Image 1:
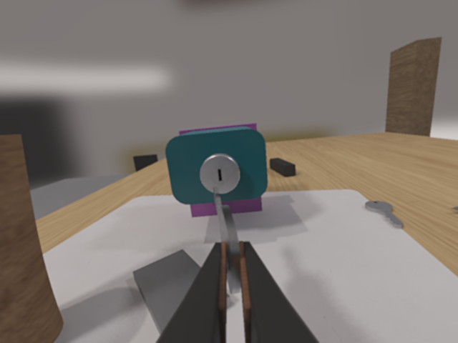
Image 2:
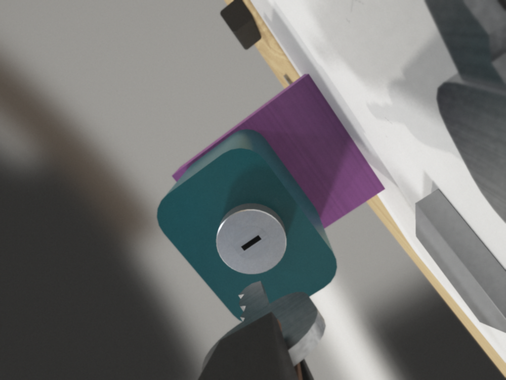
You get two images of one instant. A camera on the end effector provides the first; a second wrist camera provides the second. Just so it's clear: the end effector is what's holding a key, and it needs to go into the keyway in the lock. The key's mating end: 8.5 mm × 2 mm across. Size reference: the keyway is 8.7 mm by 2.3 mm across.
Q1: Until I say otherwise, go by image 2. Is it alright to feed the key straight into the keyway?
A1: No. Tilt the key's tail end 3.9° left and 15.2° away from the camera, pivoting on its tip. Roll it 3.8° counterclockwise, as seen from its tail end. Shift the key 0.8 mm left and 0.9 mm toward the camera. Then slide it straight in.

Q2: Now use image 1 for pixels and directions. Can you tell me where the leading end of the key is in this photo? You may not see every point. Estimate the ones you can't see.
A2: (215, 190)

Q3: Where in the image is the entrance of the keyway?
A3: (219, 175)

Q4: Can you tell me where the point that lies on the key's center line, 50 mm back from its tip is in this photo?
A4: (232, 261)

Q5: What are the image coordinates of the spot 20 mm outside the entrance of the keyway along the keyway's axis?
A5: (218, 183)

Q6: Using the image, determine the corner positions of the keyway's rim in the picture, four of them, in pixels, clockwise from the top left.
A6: (217, 169), (220, 168), (222, 180), (218, 181)

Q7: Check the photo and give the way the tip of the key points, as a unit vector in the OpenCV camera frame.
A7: [-0.18, -0.42, 0.89]

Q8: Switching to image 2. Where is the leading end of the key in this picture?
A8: (250, 288)

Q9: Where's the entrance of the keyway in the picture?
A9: (251, 242)

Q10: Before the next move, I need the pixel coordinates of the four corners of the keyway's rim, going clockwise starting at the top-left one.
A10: (240, 246), (258, 234), (261, 239), (244, 250)

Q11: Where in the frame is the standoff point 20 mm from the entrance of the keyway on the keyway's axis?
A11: (249, 265)

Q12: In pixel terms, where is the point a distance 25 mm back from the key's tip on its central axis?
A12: (255, 314)

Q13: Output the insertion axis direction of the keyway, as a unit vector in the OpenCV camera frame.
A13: [0.02, -0.29, 0.96]

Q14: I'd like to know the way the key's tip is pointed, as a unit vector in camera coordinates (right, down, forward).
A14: [-0.06, -0.03, 1.00]

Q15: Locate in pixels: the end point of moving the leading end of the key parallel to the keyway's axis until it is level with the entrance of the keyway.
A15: (253, 245)

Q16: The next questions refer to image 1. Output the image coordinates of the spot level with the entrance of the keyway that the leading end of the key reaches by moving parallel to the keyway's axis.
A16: (218, 175)

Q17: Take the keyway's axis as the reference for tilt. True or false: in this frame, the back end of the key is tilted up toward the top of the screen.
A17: False

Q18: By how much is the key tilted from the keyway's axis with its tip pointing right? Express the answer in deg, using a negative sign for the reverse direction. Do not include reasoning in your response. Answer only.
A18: -10.2
